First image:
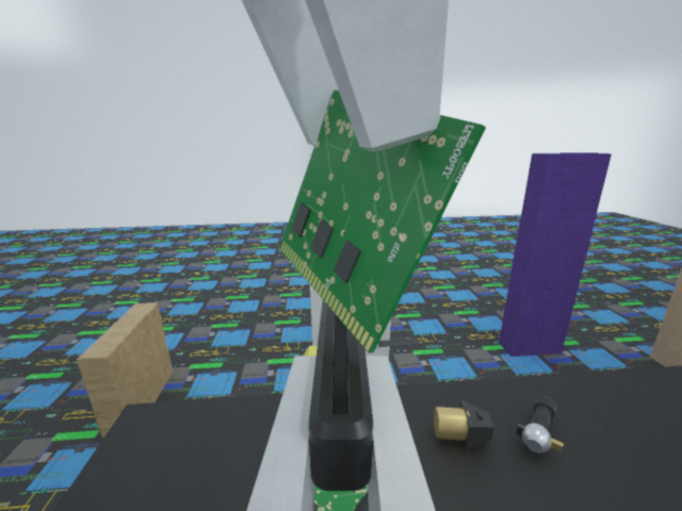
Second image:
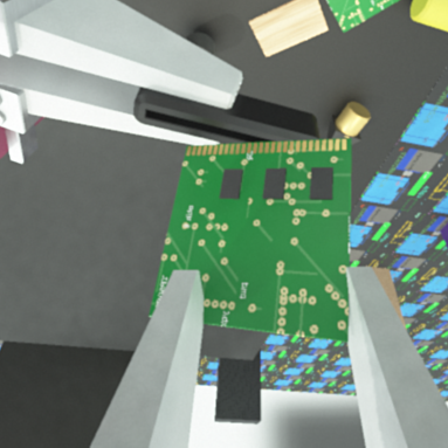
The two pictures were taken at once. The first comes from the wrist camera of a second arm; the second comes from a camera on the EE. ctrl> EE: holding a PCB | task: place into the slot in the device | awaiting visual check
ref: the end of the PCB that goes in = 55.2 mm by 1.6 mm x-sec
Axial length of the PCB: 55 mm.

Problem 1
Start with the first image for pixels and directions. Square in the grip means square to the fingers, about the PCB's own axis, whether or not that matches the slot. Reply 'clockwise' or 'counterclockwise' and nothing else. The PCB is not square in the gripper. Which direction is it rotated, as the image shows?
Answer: counterclockwise
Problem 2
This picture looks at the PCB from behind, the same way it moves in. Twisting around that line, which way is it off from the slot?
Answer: Counterclockwise.
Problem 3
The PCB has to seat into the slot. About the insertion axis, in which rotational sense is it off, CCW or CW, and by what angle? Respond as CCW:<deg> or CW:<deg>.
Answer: CCW:34
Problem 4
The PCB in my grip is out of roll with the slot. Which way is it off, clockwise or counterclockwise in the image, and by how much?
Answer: Counterclockwise, by 34°.
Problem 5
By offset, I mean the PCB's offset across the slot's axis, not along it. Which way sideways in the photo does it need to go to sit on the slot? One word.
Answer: right
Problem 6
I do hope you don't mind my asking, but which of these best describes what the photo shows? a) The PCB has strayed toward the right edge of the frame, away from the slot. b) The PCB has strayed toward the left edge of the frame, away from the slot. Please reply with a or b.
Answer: b
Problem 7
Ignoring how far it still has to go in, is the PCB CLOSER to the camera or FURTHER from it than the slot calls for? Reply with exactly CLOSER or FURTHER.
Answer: FURTHER
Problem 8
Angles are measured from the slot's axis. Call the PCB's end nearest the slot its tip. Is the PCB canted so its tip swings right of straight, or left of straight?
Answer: Left
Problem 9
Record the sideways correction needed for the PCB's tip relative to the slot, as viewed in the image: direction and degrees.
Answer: Right, 21°
